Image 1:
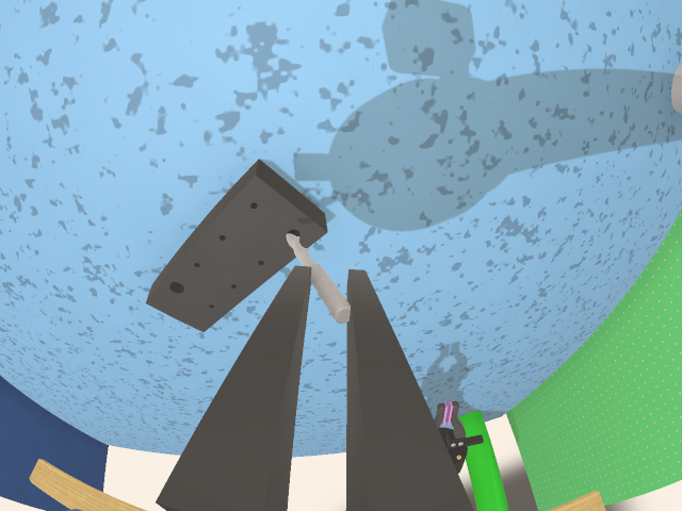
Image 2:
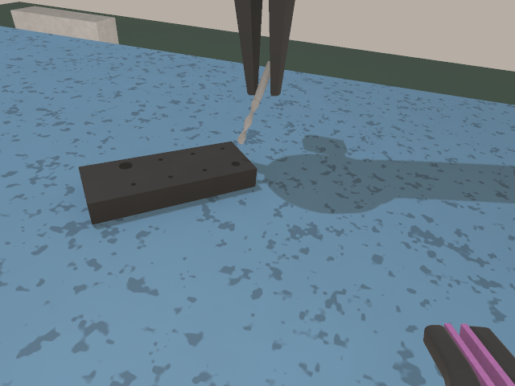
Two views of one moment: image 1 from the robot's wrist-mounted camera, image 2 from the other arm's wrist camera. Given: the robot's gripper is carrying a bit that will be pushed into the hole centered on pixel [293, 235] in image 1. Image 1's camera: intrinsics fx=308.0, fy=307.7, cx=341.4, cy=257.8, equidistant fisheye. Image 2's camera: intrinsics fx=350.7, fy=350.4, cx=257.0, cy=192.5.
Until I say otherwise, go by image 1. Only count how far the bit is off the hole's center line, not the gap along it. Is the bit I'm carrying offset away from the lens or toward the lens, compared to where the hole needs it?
It's offset toward the lens.
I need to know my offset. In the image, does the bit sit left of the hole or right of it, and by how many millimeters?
Left of it, 1 mm
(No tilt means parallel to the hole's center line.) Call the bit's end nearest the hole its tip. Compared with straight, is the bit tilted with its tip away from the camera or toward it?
It's tilted with its tip away from the camera.
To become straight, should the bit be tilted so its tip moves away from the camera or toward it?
It should be tilted so its tip moves toward the camera.
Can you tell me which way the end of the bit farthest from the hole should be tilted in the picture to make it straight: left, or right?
Left
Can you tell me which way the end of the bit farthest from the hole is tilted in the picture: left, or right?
Right
